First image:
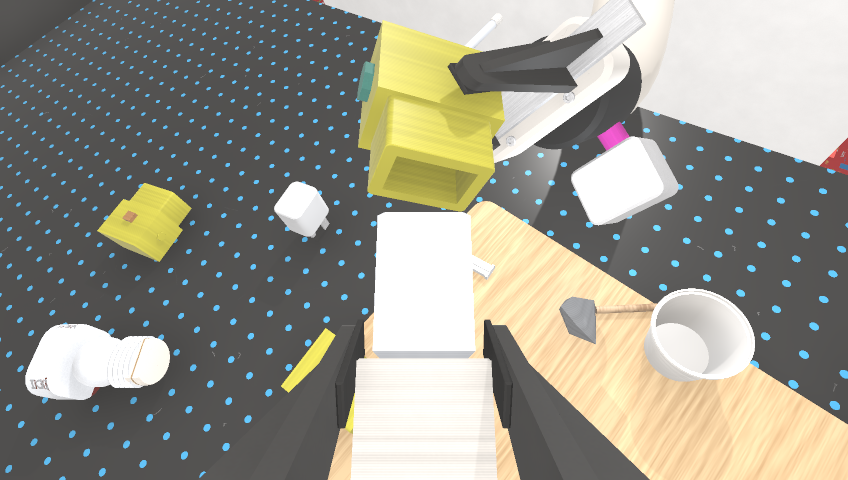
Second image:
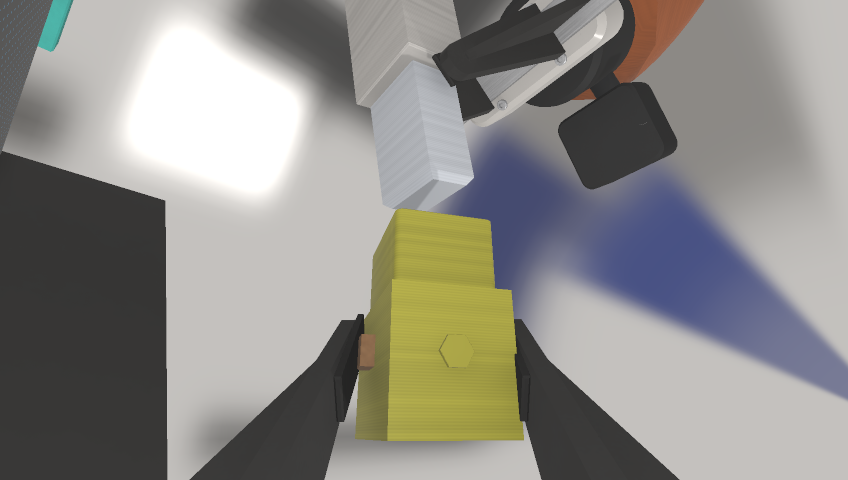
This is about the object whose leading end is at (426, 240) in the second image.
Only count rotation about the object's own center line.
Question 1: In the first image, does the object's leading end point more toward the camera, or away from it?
Toward
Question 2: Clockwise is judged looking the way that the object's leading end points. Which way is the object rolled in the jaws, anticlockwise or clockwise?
Clockwise
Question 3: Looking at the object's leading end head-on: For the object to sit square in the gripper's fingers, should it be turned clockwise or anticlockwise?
Clockwise
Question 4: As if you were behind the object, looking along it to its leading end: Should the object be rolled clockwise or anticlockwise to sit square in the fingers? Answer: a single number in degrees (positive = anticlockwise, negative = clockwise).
17
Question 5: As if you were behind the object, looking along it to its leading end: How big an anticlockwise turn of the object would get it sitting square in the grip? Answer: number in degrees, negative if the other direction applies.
17
